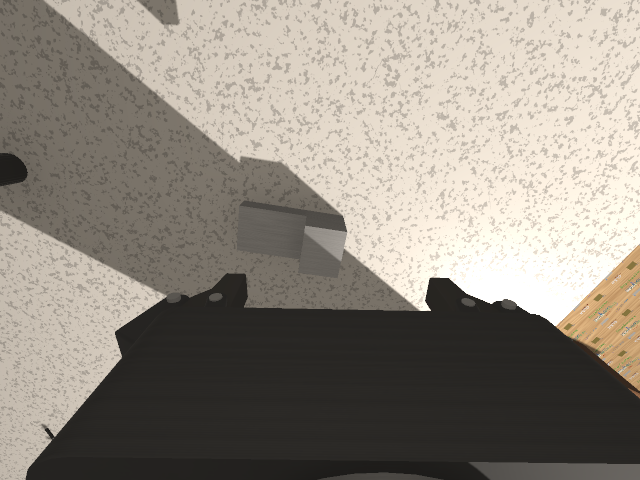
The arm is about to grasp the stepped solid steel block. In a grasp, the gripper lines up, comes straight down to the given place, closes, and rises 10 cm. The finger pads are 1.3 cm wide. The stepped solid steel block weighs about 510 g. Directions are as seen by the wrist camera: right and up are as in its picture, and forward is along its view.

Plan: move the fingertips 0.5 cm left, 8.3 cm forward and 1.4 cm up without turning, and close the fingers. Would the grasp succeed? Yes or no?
Yes

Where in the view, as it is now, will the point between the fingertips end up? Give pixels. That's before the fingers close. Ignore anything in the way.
(324, 249)
